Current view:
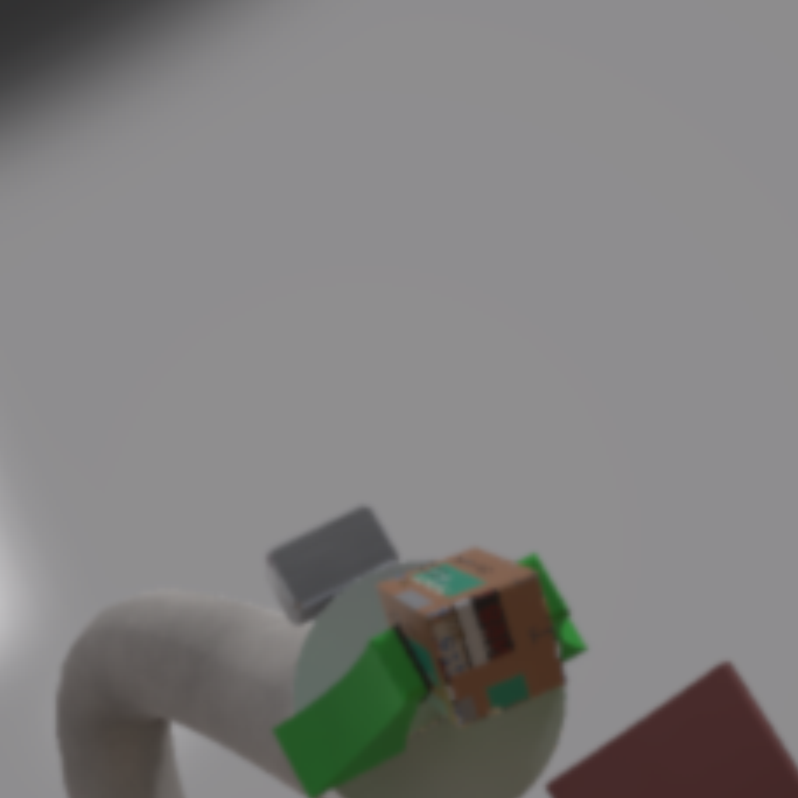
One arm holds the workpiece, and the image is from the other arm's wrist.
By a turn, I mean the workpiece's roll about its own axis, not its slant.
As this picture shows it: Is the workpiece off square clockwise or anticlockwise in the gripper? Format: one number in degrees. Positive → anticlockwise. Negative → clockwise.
-7

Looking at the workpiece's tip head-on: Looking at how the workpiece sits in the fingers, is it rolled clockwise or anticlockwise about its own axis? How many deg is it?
clockwise, 7 deg

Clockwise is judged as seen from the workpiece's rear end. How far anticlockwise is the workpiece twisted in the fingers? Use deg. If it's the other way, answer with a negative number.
+7

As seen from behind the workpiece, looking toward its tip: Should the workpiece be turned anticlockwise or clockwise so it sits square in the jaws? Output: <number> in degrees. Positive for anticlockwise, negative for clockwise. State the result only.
-7
